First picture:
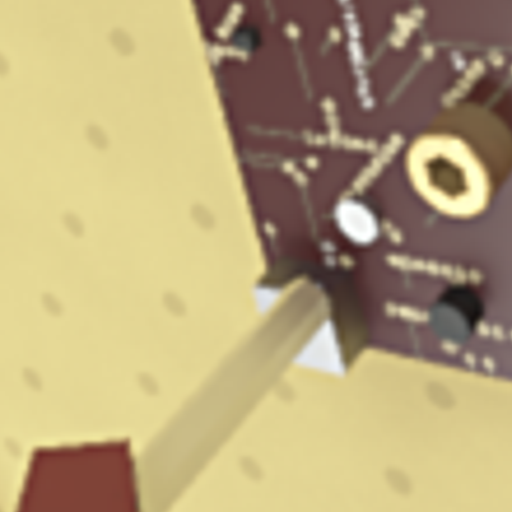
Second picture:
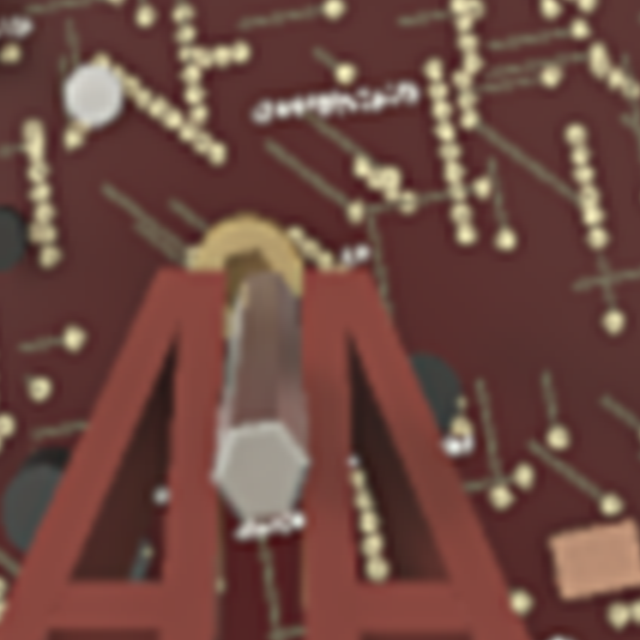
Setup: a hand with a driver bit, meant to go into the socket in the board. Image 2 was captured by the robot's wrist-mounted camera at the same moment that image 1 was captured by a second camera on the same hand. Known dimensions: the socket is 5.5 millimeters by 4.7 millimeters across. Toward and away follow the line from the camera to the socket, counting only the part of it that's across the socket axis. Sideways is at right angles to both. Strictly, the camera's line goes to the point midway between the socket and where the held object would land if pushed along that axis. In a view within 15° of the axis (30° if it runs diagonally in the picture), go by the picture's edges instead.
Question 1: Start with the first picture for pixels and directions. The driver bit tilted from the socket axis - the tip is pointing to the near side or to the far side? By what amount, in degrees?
1° to the far side

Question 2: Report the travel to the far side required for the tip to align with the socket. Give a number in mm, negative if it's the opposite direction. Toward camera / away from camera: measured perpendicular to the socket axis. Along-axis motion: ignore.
0.8

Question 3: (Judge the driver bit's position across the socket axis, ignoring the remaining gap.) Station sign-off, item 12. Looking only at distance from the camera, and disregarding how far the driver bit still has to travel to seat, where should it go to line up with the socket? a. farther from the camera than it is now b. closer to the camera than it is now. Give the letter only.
a

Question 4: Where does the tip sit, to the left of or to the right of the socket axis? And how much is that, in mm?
2.1 mm left

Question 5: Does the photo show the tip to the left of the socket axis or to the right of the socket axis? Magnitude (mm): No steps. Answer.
2.1 mm left
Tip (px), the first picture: (311, 298)
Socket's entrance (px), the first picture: (446, 177)
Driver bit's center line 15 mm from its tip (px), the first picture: (221, 403)
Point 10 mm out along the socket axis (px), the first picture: (399, 232)
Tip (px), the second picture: (266, 302)
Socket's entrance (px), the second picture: (247, 281)
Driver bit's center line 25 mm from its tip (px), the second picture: (264, 358)
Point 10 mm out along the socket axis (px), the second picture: (244, 296)
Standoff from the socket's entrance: 24.2 mm
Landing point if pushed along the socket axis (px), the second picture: (269, 266)
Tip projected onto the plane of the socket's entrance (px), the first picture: (434, 158)

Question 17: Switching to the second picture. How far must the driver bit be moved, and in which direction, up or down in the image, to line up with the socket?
1.2 mm down

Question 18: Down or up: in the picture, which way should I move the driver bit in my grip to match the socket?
down
